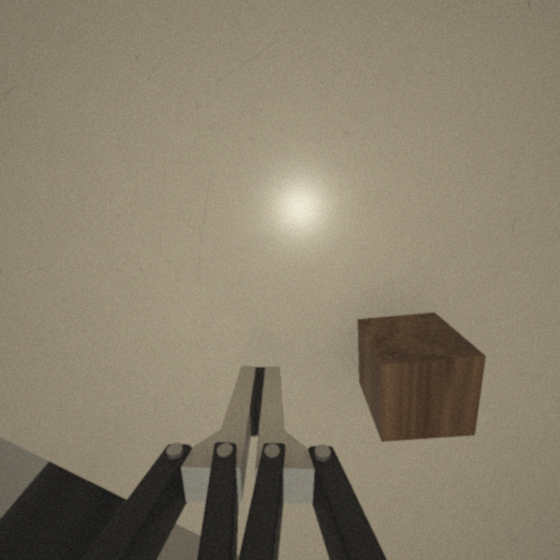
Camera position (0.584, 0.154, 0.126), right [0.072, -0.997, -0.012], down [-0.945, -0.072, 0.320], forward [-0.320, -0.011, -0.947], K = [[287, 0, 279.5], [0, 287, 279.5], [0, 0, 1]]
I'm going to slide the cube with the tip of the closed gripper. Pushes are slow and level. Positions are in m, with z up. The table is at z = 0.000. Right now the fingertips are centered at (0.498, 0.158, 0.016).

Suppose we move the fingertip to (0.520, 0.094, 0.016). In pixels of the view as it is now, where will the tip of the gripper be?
(409, 346)

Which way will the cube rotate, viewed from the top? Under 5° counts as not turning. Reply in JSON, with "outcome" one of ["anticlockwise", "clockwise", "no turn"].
{"outcome": "clockwise"}
